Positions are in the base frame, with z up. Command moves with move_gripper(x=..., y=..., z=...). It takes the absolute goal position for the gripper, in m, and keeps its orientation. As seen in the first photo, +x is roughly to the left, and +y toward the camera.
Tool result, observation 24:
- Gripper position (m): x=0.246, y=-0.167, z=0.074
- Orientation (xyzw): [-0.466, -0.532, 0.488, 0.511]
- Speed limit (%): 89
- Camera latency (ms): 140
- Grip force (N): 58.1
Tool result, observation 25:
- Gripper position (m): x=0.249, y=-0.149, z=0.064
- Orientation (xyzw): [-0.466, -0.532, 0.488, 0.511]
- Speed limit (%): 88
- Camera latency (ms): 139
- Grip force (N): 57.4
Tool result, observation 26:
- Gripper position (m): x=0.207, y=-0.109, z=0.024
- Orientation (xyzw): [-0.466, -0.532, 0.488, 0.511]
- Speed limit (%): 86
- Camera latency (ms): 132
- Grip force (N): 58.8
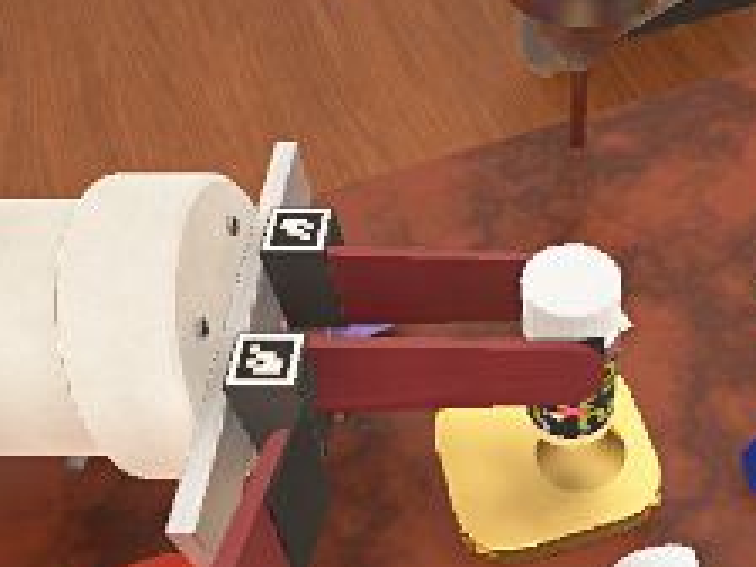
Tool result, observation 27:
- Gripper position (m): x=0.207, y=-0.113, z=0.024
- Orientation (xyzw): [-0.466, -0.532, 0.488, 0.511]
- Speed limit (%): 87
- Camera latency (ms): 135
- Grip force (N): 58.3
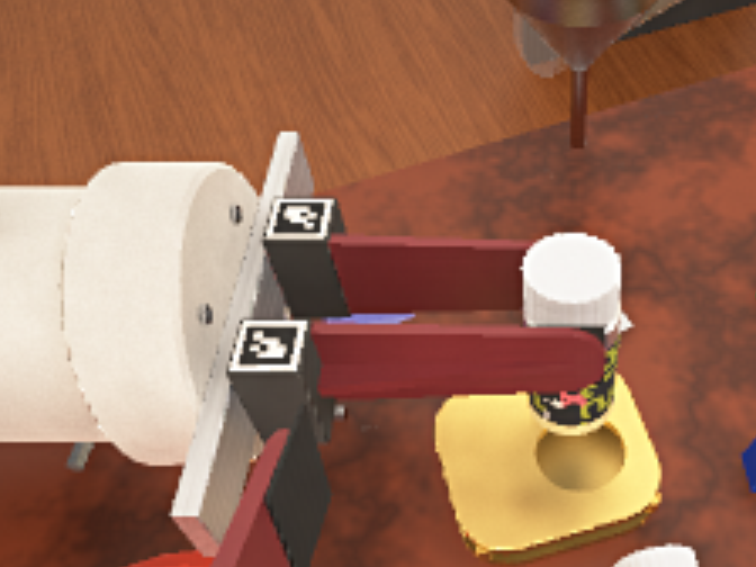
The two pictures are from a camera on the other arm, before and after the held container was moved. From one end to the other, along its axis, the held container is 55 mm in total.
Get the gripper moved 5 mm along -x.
move_gripper(x=0.202, y=-0.113, z=0.024)

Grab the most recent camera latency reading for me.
135 ms
